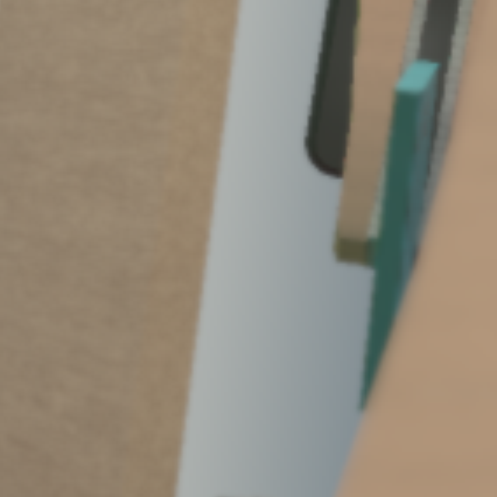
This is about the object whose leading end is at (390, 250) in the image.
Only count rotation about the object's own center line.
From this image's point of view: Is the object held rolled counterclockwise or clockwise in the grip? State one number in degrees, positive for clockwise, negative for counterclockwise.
-4.2

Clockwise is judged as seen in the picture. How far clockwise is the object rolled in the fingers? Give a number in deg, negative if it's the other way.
-4.2

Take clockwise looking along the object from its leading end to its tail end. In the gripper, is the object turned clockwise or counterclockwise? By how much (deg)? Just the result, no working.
Counterclockwise, 4.2°
